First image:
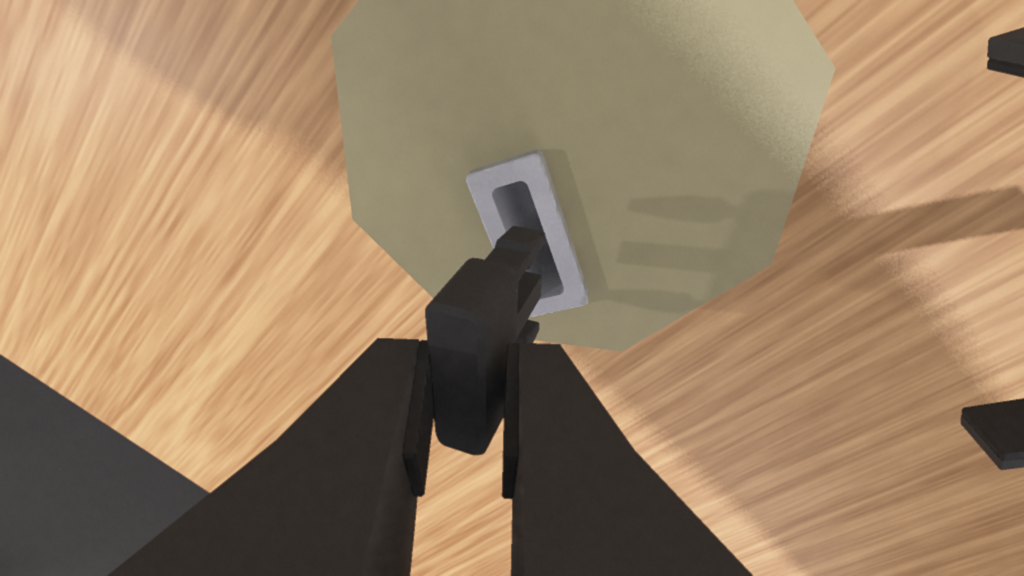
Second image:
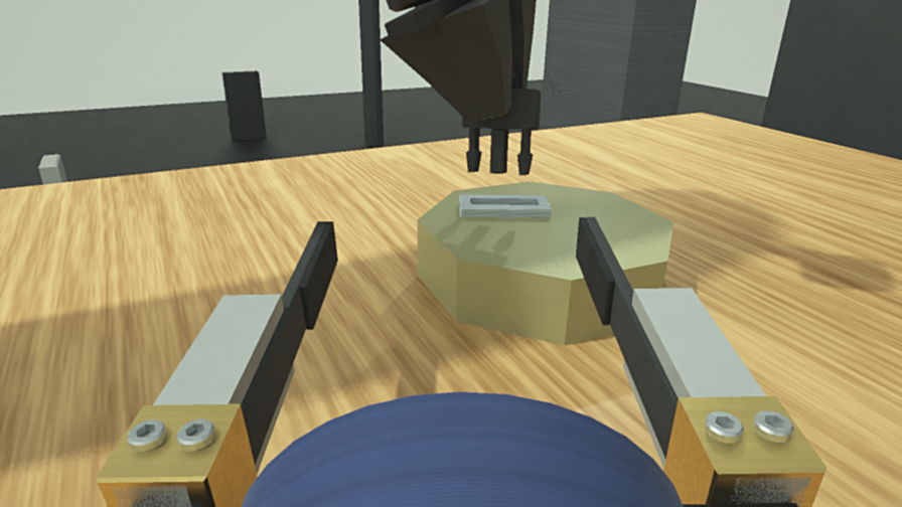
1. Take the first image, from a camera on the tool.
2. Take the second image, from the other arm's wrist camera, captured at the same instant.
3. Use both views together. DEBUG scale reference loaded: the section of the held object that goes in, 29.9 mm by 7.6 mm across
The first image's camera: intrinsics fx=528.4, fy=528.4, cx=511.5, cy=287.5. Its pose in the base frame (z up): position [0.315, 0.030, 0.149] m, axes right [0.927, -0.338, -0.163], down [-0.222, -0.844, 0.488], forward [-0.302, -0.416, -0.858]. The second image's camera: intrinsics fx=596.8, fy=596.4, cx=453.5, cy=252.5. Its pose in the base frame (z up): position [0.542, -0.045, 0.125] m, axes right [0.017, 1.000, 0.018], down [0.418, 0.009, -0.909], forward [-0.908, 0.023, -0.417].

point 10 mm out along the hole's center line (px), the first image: (523, 261)
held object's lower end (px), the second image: (498, 173)
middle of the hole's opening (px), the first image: (529, 243)
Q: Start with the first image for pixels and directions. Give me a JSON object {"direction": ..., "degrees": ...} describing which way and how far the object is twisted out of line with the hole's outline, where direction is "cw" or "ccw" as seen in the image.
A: {"direction": "cw", "degrees": 22}
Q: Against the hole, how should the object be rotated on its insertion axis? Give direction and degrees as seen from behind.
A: Anticlockwise 22°
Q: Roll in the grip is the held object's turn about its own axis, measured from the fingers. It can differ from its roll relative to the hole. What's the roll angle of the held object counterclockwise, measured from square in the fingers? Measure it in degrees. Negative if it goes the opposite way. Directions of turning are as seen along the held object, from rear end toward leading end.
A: 1
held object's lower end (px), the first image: (526, 281)
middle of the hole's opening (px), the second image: (504, 201)
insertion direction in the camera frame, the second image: [-0.02, 0.91, 0.42]
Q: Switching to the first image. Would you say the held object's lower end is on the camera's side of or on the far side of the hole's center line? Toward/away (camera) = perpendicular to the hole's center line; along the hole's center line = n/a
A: far side
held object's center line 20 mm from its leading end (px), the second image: (500, 128)
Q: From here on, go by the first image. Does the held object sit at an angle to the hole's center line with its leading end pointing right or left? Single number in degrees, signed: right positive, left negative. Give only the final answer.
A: 10
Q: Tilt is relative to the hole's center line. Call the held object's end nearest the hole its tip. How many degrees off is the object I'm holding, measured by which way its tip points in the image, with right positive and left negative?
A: 10°
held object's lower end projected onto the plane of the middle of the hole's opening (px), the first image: (533, 255)
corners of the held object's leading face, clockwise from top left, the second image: (467, 172), (473, 171), (529, 174), (525, 175)
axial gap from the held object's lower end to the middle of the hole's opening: 13 mm
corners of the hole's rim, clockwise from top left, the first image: (489, 189), (525, 179), (565, 293), (532, 301)
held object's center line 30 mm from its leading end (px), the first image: (471, 365)
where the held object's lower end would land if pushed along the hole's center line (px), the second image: (496, 201)
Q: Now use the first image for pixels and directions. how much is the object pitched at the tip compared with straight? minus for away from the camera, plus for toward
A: +6°
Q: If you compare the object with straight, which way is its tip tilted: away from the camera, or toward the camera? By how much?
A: Toward the camera, 6 degrees
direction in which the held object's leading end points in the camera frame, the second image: [-0.02, 0.97, 0.22]
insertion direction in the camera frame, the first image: [0.16, -0.49, 0.86]
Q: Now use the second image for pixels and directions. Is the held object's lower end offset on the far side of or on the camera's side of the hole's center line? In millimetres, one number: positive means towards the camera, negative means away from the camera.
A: 0
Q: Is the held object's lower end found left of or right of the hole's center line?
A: left
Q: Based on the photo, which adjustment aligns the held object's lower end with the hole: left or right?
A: right
